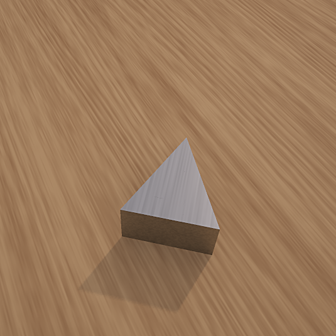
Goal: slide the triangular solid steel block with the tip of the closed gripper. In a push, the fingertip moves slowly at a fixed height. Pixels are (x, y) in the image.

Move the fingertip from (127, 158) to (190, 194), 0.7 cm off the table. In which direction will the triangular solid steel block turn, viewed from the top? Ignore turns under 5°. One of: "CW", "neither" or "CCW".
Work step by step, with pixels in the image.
In the image, it goes mostly right.
The center of mass is at (173, 203).
The push's line passes above the center of mass.
Pushing right, above the center of mass, turns it clockwise.
Answer: CW
